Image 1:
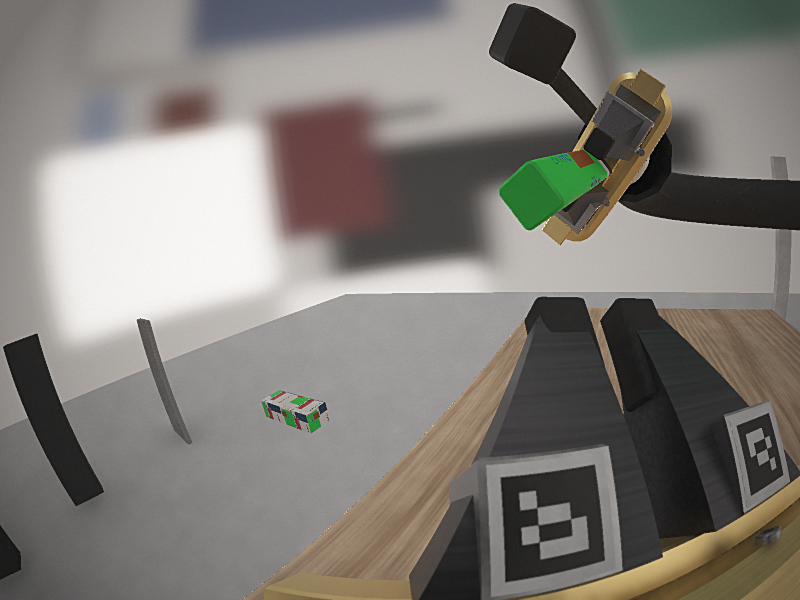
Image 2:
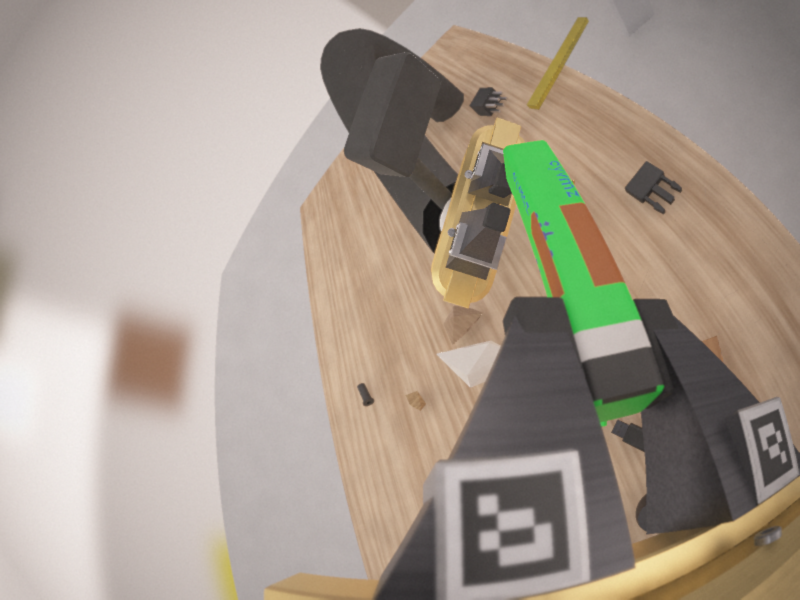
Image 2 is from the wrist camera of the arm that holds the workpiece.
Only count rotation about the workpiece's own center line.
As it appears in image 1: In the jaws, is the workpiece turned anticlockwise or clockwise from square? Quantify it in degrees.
17.2° clockwise
